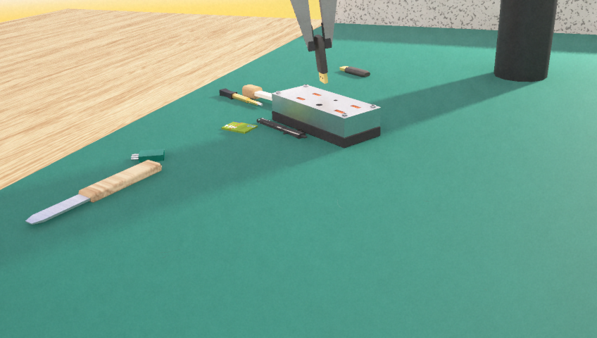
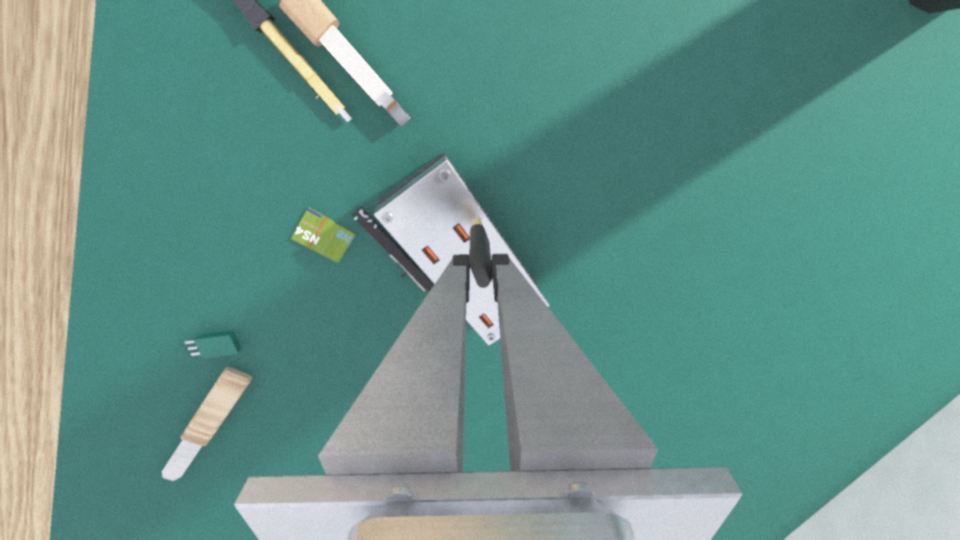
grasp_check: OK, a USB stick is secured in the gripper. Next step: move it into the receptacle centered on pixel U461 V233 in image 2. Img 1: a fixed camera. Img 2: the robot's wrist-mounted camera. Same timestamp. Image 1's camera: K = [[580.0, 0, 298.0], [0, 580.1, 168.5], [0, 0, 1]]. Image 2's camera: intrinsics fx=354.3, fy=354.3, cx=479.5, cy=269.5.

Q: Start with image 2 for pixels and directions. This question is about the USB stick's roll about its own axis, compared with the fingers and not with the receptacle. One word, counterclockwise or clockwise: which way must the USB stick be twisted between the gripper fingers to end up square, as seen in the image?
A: clockwise

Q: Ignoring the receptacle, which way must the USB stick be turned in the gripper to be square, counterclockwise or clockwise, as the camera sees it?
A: It must be turned clockwise in the gripper.

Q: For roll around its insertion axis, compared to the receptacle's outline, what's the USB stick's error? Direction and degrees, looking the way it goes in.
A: Clockwise 15°

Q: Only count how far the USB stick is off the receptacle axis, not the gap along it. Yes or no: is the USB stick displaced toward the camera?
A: Yes

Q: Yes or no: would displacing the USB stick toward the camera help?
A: No

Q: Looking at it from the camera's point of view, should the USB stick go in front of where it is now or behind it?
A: behind

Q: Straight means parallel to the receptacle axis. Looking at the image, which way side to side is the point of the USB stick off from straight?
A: Right

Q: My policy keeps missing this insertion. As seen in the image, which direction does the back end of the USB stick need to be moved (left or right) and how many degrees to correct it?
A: Right, 9 degrees

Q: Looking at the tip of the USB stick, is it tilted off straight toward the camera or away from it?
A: Toward

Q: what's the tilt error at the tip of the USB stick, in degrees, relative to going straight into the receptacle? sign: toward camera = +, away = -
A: +3°

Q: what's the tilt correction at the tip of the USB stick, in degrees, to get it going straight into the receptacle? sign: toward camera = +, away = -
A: -3°

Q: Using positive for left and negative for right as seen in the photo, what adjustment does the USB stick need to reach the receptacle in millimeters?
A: +10.9 mm

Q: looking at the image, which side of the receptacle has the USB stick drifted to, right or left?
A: right

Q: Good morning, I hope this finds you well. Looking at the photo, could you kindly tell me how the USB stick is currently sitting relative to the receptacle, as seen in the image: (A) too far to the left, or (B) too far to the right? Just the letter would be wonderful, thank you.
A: B
